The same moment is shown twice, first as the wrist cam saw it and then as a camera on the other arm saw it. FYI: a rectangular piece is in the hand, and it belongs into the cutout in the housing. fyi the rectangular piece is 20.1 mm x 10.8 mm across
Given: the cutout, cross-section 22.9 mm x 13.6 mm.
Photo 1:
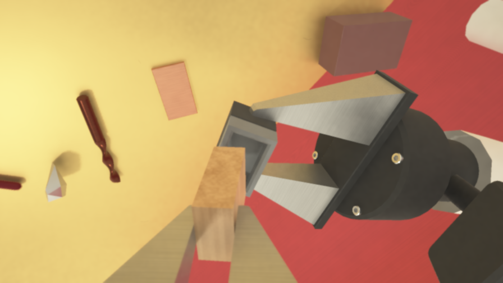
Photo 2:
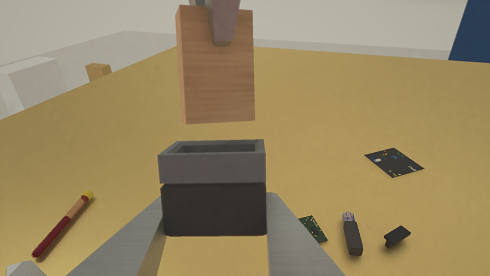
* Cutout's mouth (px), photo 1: (239, 163)
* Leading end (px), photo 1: (230, 171)
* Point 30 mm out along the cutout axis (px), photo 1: (233, 220)
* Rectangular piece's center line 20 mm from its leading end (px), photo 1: (221, 208)
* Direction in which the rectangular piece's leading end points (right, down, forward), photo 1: [0.08, -0.49, 0.87]
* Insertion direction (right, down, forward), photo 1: [0.03, -0.50, 0.86]
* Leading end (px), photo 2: (217, 121)
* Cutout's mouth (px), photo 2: (216, 146)
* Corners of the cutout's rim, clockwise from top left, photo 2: (170, 152), (183, 142), (255, 140), (255, 150)
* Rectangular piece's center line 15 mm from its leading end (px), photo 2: (215, 69)
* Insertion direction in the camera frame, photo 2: [0.03, 0.98, 0.18]
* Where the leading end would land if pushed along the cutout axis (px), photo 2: (218, 143)
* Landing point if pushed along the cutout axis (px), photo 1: (232, 160)
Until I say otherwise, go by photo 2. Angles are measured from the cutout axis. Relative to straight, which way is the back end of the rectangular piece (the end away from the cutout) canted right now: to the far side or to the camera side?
Far side
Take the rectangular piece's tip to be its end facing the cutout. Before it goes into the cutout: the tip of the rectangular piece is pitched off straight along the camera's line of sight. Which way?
Toward the lens
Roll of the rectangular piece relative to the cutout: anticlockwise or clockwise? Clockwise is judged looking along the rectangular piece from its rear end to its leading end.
Anticlockwise
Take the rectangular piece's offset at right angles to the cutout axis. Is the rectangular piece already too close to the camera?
No
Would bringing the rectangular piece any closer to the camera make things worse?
No
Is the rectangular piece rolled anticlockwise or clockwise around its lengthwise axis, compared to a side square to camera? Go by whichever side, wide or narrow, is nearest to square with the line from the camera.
Anticlockwise
